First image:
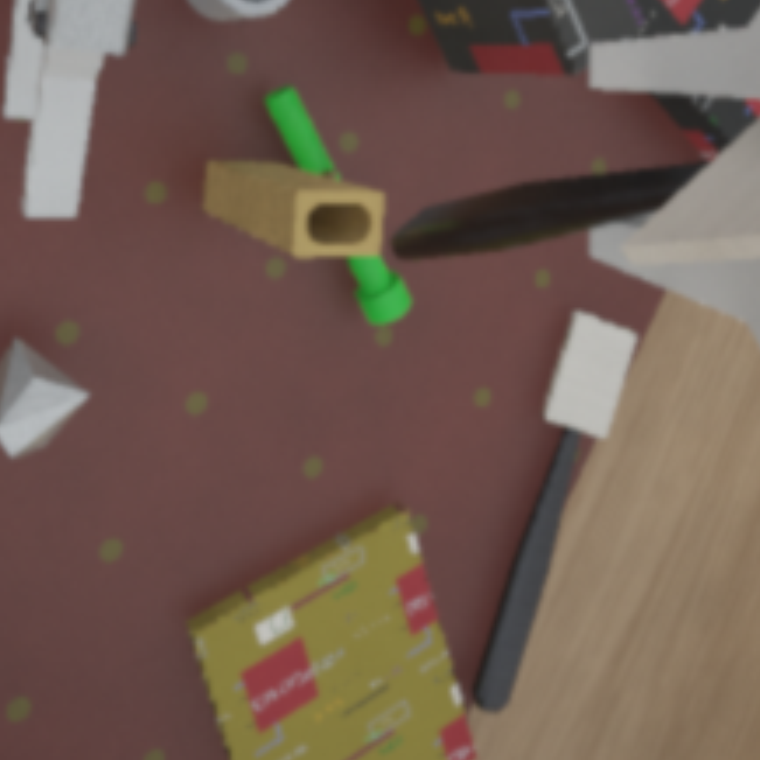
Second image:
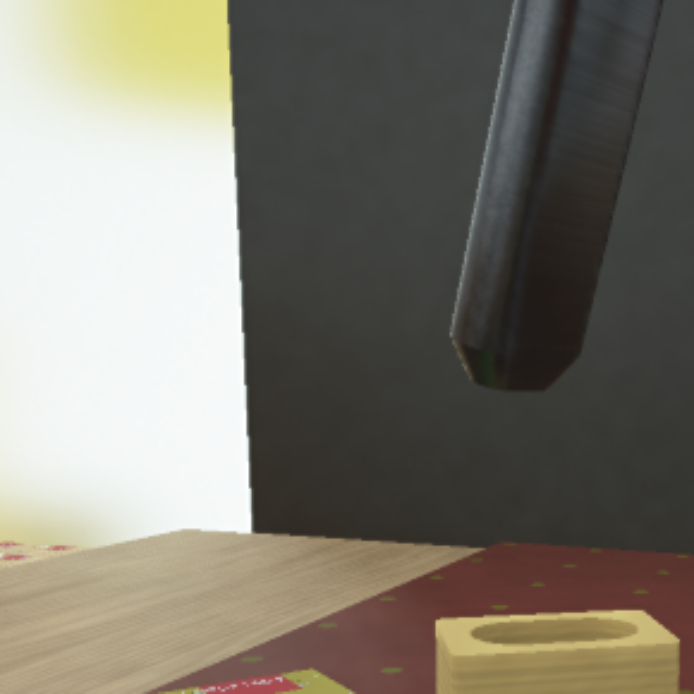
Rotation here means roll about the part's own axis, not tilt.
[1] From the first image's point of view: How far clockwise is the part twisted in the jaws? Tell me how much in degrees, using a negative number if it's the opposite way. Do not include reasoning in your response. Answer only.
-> -33
